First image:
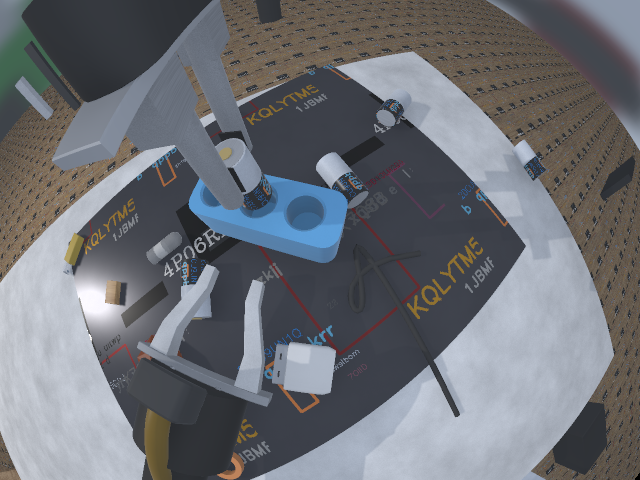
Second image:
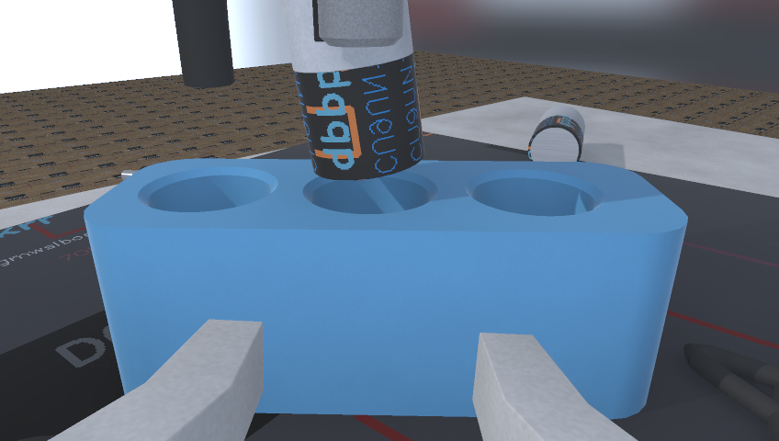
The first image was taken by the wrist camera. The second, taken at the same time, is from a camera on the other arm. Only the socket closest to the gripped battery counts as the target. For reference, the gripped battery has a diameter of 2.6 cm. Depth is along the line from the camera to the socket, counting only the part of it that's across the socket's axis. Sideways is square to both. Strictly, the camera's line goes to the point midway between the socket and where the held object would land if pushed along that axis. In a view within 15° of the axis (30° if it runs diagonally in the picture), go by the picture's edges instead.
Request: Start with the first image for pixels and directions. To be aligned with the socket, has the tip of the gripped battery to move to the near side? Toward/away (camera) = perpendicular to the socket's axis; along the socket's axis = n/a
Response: yes
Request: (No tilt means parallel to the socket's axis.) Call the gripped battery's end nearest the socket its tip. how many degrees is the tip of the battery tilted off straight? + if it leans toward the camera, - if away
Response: +4.9°
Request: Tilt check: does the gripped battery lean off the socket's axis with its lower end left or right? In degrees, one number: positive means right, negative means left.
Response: 6.2
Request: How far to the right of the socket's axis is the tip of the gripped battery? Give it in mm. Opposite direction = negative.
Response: 0.3
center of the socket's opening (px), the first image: (257, 199)
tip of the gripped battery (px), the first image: (255, 194)
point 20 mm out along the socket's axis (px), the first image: (251, 186)
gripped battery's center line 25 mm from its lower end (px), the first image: (242, 176)
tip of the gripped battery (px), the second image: (369, 161)
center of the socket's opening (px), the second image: (370, 188)
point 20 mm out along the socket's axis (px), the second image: (369, 103)
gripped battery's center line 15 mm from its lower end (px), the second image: (359, 96)
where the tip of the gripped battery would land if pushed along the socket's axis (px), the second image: (369, 187)
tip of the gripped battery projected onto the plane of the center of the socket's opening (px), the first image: (258, 198)
